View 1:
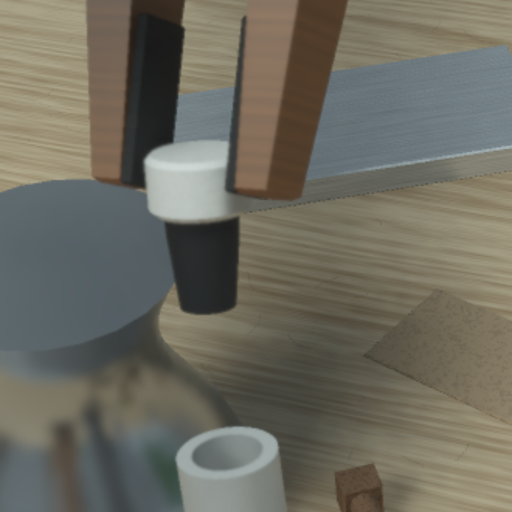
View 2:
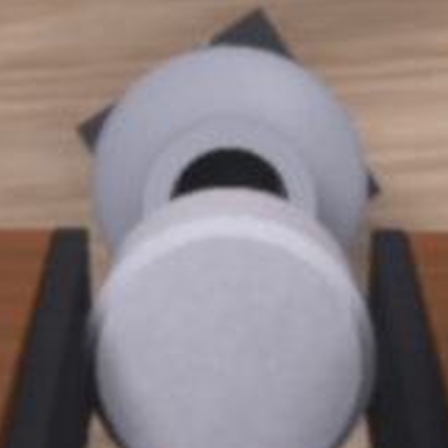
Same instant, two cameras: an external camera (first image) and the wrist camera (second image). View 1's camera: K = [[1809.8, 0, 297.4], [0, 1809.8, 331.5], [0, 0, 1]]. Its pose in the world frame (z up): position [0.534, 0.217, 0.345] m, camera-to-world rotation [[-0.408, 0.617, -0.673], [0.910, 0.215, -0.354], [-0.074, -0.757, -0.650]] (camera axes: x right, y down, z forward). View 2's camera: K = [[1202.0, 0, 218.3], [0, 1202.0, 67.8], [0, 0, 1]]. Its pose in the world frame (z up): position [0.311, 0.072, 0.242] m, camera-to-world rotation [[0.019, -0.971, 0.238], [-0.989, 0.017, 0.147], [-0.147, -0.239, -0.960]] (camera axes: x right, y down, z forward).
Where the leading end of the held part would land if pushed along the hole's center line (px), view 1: (229, 449)
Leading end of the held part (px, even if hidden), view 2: (229, 250)
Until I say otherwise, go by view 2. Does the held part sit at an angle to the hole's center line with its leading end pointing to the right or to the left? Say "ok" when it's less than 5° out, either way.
ok
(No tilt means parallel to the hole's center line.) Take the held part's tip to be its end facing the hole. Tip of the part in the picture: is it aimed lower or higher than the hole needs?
higher
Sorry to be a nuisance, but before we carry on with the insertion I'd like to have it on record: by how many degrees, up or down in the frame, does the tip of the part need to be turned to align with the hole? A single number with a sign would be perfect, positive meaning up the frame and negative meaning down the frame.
-7°
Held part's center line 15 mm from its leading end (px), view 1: (202, 225)
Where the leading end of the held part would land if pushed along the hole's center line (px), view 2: (229, 217)
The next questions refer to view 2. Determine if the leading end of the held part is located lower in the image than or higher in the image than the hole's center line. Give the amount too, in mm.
1 mm lower
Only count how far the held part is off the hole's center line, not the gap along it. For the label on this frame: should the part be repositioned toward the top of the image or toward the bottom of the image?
Top
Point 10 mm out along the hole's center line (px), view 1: (220, 405)
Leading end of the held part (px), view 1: (208, 305)
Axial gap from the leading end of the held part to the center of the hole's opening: 30 mm
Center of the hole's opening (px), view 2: (229, 207)
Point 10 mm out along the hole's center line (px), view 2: (229, 216)
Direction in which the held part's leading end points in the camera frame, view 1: [0.05, 0.94, 0.33]
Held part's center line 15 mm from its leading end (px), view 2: (229, 302)
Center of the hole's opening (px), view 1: (227, 452)
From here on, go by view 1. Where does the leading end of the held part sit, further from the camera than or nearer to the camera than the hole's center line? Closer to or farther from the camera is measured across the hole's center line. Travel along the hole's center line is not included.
Further
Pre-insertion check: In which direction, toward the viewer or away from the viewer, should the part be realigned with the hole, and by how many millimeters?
Toward the viewer, 1 mm
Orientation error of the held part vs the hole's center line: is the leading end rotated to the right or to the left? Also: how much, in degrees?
4° left
